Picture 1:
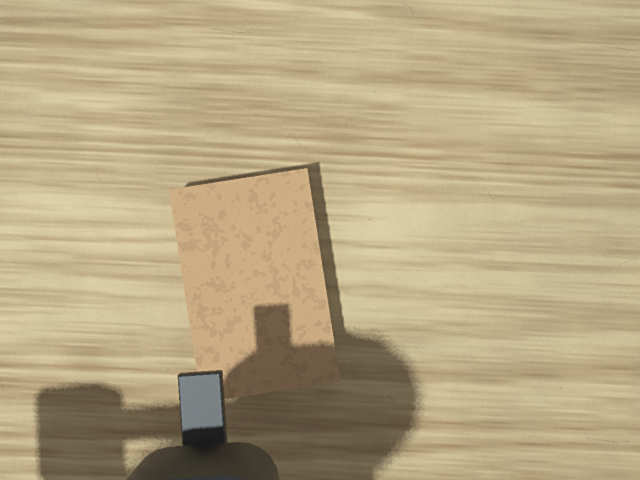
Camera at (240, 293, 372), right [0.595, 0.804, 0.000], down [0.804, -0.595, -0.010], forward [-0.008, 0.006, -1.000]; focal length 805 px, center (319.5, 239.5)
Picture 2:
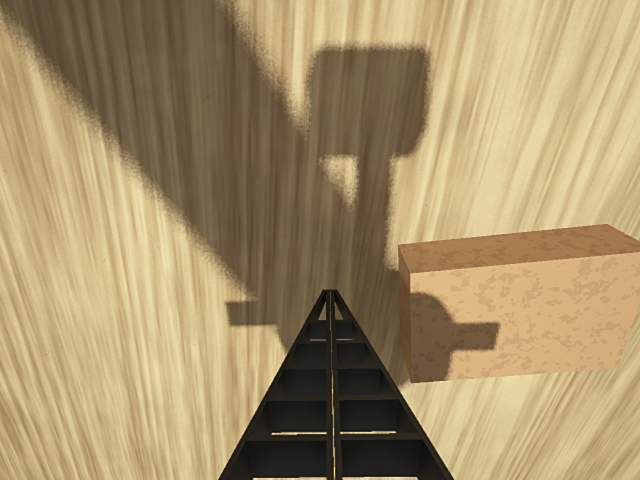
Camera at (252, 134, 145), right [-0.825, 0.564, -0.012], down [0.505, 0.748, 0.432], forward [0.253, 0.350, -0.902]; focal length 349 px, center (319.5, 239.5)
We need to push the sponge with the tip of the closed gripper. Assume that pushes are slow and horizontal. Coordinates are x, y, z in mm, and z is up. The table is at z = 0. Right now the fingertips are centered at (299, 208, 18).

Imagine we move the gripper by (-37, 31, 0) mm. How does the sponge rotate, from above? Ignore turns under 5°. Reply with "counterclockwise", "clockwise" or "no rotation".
no rotation

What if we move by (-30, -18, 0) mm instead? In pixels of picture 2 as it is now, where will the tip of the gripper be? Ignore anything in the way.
(368, 226)

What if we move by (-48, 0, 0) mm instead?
(429, 238)

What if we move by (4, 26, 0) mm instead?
(353, 336)

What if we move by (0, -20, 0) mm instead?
(304, 261)

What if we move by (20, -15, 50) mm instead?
(250, 382)
